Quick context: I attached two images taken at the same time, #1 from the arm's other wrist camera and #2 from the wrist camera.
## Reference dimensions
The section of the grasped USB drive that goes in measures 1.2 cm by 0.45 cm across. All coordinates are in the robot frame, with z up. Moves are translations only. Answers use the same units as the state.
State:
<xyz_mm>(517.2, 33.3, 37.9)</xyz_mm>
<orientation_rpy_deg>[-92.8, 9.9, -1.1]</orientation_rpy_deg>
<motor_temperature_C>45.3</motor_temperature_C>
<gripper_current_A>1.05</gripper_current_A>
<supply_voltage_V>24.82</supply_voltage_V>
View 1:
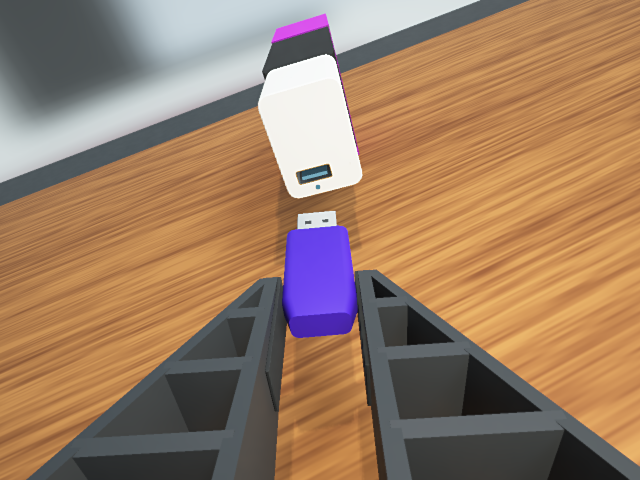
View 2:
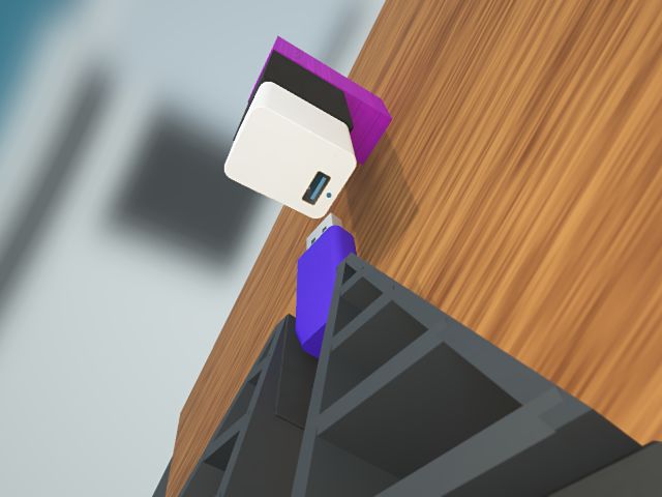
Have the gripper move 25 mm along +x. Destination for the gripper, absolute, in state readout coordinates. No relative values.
(542.2, 33.3, 37.9)
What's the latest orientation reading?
[-92.8, 9.9, -1.1]
